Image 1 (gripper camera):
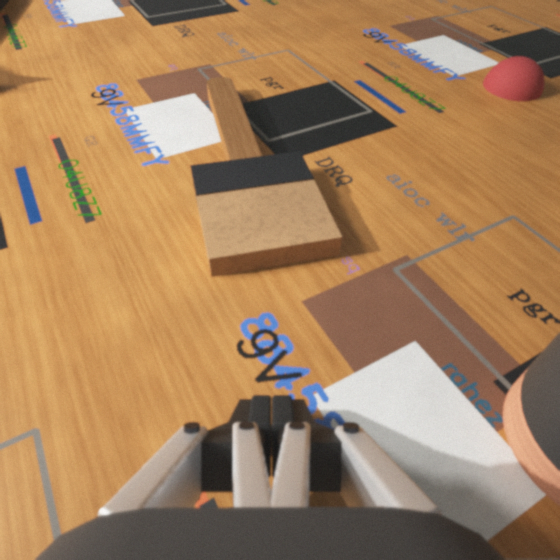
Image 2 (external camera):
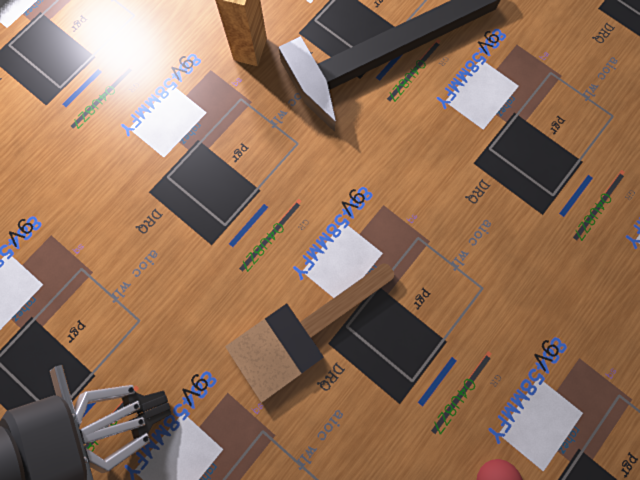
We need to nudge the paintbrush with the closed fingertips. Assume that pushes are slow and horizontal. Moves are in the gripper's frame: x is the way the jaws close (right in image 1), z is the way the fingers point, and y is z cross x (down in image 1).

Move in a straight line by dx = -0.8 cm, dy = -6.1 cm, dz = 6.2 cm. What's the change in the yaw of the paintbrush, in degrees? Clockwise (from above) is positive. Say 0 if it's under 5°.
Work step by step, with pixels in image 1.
The push goes from (271, 418) to (255, 242).
In image 1, it goes mostly up.
The center of mass is at (249, 174).
The push's line passes through the center of mass.
Pushing up, through the center of mass, slides it with almost no turn.
Answer: 0

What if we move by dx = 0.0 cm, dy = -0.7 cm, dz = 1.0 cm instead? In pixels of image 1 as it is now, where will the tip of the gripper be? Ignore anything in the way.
(271, 388)

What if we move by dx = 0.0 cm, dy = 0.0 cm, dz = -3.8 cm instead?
(271, 476)
